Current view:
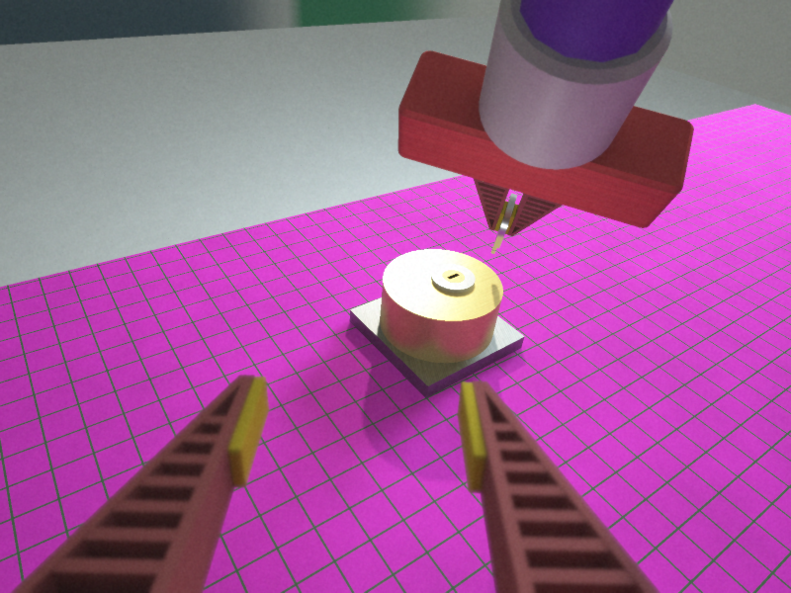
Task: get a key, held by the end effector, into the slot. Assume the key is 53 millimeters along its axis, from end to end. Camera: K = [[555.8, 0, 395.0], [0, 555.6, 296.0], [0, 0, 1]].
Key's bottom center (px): (493, 251)
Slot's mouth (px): (453, 276)
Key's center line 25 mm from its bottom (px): (500, 233)
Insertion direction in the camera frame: [-0.08, 0.79, 0.61]
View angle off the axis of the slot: 56 degrees
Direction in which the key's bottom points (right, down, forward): [0.00, 0.35, 0.94]
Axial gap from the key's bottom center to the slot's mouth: 8.7 mm
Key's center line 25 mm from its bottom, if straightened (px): (501, 215)
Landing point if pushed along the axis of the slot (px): (490, 263)

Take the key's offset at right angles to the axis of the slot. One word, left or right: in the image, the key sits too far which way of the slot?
right

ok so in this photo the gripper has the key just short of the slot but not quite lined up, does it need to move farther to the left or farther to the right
farther to the left

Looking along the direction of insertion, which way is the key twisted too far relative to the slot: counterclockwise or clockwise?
counterclockwise

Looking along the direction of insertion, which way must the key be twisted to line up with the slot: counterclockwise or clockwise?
clockwise

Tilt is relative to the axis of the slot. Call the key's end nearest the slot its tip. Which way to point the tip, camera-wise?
Toward the camera.

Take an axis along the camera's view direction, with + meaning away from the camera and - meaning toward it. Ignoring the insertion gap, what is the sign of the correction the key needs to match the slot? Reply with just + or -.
-
